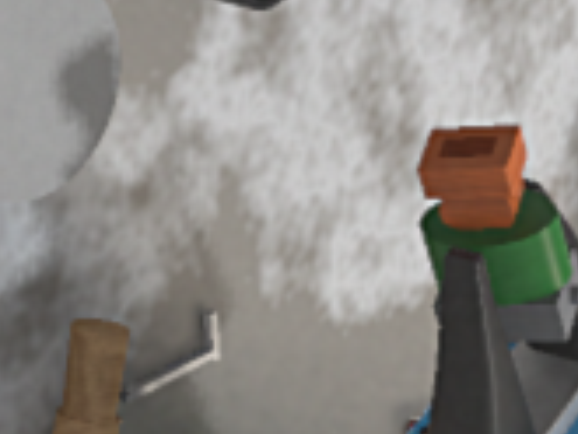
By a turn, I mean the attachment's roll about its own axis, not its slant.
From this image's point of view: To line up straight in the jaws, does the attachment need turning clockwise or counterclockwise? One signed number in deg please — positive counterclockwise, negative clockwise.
-18.0
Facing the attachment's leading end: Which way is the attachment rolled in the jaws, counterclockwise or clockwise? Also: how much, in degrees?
counterclockwise, 18.0 degrees
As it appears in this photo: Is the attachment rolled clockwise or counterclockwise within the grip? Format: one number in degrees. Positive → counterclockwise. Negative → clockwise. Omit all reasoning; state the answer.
18.0
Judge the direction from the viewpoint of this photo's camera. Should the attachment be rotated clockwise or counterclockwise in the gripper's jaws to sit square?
clockwise
